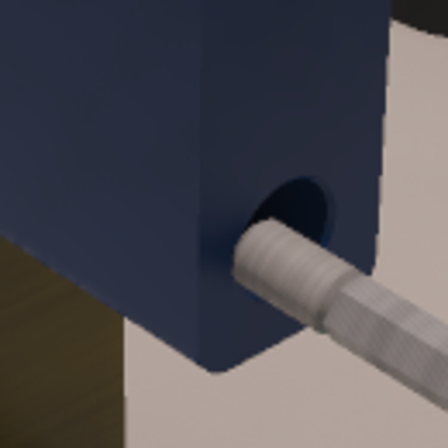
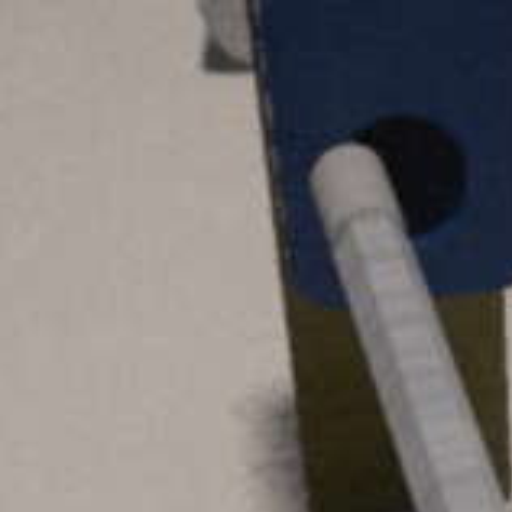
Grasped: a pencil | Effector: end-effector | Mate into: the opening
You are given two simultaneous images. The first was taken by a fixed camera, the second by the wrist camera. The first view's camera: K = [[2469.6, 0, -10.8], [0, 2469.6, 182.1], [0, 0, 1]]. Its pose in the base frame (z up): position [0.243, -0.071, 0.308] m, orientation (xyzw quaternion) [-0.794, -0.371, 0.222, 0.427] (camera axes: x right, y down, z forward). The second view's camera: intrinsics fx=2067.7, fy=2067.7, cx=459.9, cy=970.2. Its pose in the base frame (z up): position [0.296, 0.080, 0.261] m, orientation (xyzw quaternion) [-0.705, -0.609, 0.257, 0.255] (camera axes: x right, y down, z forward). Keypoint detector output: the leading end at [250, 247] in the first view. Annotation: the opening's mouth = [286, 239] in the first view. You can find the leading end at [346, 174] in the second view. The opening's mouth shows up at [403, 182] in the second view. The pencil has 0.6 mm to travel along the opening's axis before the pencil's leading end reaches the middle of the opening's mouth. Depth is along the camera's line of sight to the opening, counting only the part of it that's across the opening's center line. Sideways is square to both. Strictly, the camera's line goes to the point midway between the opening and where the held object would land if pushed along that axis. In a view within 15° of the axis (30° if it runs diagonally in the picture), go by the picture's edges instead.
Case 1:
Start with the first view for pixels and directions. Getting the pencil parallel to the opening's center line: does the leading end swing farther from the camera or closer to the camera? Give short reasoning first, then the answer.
If it were straight, the pencil would be seen about 54° from end-on
It's seen about 62° from end-on
Its tail end leans 62 - 54 = 8° farther from the camera, so its leading end points closer to the camera
=> farther
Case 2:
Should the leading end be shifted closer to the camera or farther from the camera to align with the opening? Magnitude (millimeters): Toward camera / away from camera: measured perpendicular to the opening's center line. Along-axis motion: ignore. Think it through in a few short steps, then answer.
The first view: leading end at [250, 247], opening at [286, 239]
The second view: leading end at [346, 174], opening at [403, 182]
Let g be the gap along the axis, d the offset away from the first view's camera, and s the offset downward in the first view
s ≈ 2.8 mm
In the first view it looks -2.9 mm out along the axis: 0.81 g + 0.58 d = -2.9
In the second view it looks -5.8 mm across the axis (right is positive): 0.62 d - 0.78 s = -5.8
Solving: g = 0.6 mm, d = -5.8 mm
=> 5.8 mm farther
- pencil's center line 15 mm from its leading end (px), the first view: [356, 312]
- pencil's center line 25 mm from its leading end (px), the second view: [393, 311]
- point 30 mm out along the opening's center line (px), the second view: [435, 325]
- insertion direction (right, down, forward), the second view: [-0.13, -0.73, 0.67]
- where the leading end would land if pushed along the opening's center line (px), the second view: [345, 171]
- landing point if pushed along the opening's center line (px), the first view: [246, 245]
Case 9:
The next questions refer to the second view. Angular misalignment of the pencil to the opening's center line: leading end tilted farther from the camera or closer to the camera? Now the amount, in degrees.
7 degrees closer
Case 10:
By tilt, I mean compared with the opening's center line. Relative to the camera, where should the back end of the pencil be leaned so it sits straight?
Toward the camera
